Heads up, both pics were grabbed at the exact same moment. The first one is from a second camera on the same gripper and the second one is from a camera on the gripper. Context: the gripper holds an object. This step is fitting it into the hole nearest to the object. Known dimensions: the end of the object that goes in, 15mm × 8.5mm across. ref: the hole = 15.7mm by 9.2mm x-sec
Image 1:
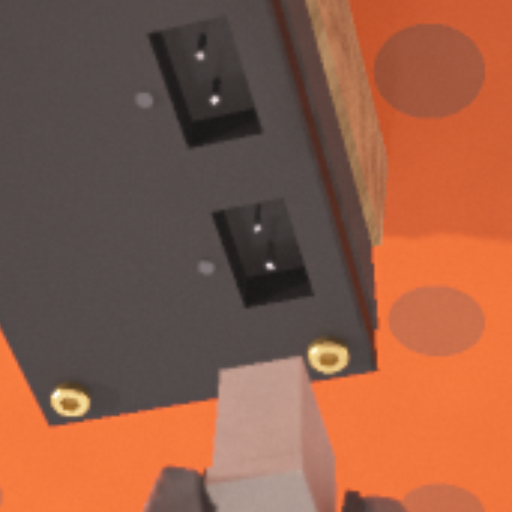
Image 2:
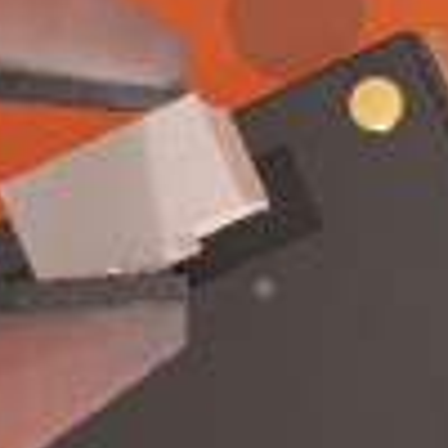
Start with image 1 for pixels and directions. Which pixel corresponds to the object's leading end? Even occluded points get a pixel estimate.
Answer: x=279, y=413
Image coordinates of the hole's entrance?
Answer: x=263, y=254
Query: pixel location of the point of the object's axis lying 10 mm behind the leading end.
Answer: x=277, y=488
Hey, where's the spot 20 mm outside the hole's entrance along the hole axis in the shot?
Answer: x=258, y=367
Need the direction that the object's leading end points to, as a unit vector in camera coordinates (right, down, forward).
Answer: [0.05, -0.53, 0.84]
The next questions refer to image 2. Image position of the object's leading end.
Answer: x=167, y=194
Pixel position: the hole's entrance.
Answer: x=233, y=218
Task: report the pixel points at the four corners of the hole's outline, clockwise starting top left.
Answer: x=143, y=209, x=286, y=142, x=325, y=227, x=181, y=294
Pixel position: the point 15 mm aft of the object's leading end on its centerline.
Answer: x=122, y=195
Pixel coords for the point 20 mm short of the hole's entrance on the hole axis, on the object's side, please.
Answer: x=190, y=222
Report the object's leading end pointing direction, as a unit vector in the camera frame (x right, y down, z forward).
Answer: [0.13, 0.00, 0.99]
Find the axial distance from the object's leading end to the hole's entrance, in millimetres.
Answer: 27 mm
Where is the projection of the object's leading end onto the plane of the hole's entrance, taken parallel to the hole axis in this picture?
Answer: x=229, y=194
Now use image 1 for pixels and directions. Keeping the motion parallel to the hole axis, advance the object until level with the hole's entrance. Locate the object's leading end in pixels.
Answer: x=283, y=255
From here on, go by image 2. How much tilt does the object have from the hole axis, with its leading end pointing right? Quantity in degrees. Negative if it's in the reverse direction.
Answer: 0
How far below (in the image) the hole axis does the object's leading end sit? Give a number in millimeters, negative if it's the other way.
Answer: -2
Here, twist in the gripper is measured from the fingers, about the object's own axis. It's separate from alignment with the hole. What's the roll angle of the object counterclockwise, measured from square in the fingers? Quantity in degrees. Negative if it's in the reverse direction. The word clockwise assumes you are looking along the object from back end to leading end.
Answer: 25
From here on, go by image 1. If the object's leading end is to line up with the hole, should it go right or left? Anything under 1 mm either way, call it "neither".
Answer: Left
